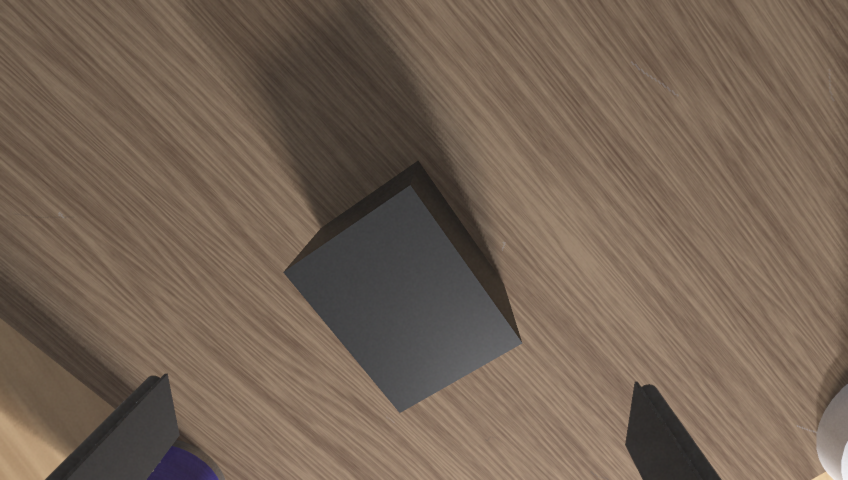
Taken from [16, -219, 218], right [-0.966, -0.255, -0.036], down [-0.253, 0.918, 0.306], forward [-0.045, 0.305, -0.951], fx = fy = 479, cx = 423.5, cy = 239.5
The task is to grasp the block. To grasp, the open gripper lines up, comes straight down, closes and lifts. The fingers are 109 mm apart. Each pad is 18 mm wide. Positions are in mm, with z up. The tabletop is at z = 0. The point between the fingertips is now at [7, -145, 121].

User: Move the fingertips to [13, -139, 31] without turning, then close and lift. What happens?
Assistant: It's held firmly, and lifts cleanly.
